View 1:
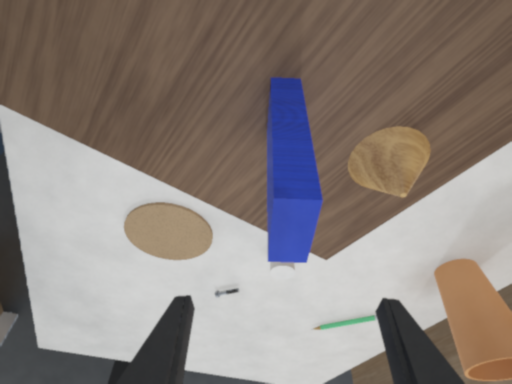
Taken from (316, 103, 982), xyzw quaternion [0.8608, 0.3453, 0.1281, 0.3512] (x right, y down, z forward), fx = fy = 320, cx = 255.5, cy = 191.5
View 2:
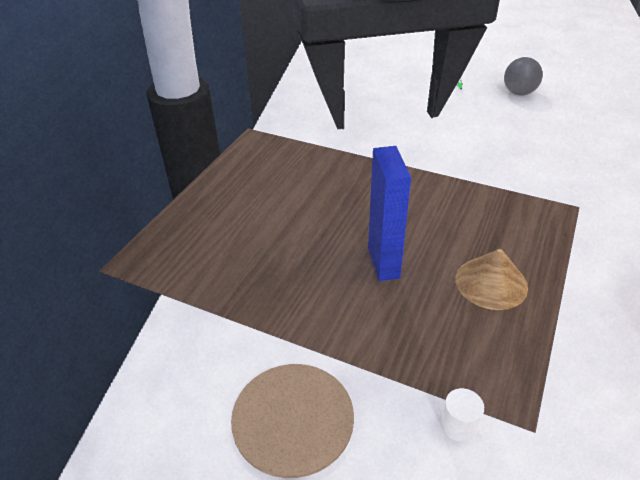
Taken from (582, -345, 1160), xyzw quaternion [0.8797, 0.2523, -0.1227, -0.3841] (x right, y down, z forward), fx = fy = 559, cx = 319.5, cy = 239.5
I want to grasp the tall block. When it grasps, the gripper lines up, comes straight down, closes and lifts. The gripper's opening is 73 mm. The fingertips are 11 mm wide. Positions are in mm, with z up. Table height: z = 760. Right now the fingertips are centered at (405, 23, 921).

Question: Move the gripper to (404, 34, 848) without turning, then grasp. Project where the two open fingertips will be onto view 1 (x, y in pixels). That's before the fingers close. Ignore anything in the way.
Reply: (225, 168) and (360, 169)

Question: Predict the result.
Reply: It's held firmly, and lifts cleanly.

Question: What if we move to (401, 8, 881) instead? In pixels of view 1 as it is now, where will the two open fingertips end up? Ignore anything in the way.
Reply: (182, 235) and (327, 236)

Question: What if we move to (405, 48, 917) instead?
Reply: (234, 269) and (435, 272)

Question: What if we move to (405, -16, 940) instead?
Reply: (130, 375) and (305, 379)
